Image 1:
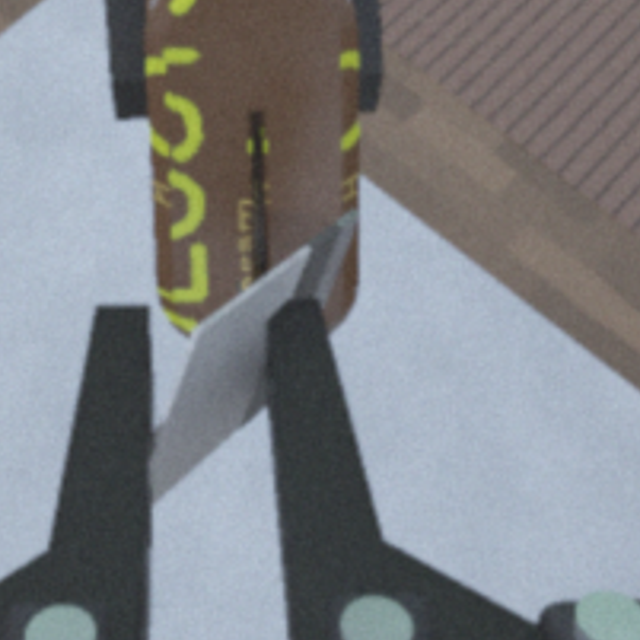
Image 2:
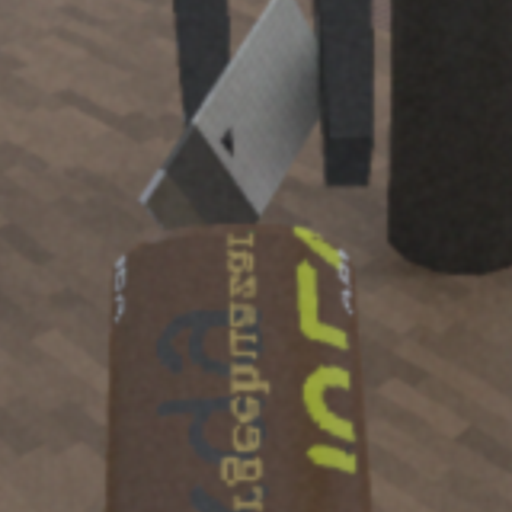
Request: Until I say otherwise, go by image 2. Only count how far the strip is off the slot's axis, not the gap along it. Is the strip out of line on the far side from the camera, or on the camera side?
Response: On the far side from the camera, 3.4 mm.
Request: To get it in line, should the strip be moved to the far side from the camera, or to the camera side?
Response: To the camera side, 3.4 mm.
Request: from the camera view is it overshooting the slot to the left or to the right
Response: to the left
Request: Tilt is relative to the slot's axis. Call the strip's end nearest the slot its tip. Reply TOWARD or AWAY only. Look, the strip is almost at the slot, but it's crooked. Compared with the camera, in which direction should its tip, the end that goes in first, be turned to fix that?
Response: TOWARD
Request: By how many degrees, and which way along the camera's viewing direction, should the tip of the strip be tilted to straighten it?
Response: 11° toward the camera
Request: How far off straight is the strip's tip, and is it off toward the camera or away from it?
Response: 11°, away from the camera
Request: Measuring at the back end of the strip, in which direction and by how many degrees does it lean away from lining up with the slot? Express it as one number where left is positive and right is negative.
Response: -32°
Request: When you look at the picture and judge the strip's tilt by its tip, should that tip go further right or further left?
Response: The tip should go further right.
